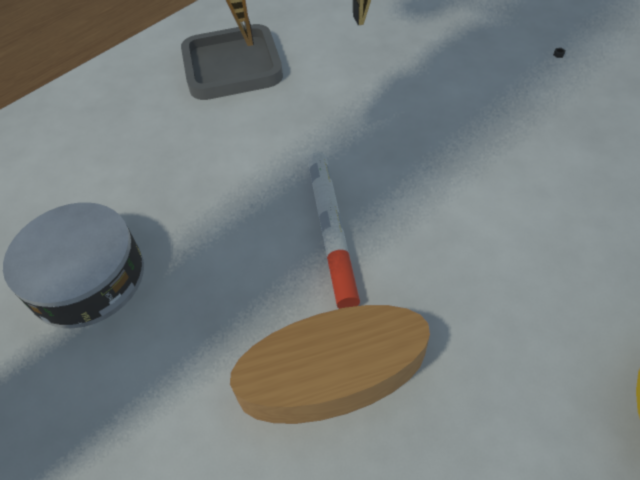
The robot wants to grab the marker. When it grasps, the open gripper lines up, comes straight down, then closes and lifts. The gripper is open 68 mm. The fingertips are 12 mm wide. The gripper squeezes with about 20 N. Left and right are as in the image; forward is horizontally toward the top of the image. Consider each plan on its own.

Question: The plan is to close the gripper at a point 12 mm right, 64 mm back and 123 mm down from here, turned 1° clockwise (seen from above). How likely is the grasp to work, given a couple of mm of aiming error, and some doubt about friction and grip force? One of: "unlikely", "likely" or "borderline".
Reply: likely

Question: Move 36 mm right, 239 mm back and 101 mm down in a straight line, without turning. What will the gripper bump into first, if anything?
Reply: Nothing

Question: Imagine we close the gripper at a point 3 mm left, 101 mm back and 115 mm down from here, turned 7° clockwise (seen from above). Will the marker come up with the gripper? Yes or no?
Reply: No

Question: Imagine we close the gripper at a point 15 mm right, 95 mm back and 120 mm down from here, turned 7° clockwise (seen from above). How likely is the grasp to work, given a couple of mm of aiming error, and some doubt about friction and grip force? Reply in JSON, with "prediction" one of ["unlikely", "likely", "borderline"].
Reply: {"prediction": "borderline"}

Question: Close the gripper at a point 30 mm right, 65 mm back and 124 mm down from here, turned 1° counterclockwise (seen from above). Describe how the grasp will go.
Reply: It's held firmly, and lifts cleanly.

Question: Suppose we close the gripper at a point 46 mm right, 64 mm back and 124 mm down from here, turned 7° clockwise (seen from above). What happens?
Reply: A finger hits the marker on the way in.

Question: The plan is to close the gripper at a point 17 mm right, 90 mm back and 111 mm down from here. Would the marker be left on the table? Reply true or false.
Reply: true

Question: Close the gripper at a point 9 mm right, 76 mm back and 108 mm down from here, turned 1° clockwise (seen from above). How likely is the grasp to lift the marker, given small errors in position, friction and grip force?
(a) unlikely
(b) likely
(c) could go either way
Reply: a

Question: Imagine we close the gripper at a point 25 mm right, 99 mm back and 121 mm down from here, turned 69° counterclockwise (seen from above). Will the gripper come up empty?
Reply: Yes
